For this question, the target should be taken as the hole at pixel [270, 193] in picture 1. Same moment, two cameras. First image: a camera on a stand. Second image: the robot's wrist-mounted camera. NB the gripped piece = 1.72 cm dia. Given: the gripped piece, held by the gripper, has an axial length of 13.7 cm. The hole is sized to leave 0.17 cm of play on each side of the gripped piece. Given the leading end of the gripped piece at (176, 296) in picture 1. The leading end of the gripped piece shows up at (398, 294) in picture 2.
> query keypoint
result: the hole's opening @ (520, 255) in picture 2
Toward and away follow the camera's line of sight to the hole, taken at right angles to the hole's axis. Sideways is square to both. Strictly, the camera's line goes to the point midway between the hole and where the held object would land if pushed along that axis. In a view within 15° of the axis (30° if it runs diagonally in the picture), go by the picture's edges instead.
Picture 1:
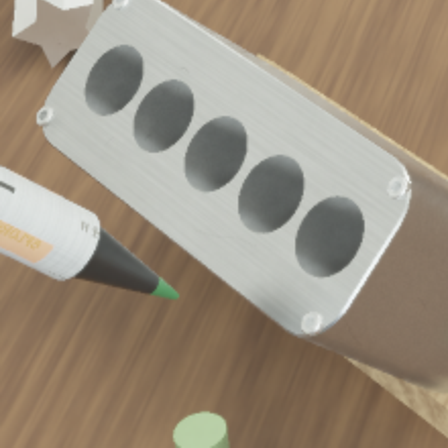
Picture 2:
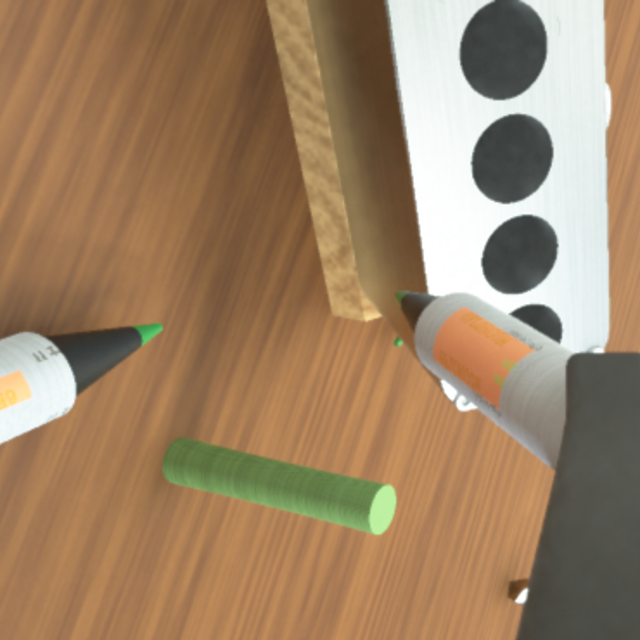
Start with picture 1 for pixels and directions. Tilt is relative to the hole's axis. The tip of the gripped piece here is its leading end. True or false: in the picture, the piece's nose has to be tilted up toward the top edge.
True
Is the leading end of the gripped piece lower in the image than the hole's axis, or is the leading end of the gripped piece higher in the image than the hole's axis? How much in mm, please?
32.0 mm lower
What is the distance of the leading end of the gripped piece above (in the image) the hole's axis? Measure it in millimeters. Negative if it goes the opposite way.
-32.0
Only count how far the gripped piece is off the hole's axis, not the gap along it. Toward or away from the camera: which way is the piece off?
Away from the camera
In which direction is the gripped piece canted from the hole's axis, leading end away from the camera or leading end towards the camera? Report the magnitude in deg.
11 degrees towards
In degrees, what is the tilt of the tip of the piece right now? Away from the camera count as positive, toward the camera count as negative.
-11°
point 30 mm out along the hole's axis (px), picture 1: (193, 155)
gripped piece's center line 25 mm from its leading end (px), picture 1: (98, 258)
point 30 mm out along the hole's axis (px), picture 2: (581, 309)
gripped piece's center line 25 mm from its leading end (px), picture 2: (441, 324)
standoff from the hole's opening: 6.0 mm
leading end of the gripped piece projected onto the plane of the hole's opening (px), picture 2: (388, 283)
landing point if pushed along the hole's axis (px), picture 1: (192, 303)
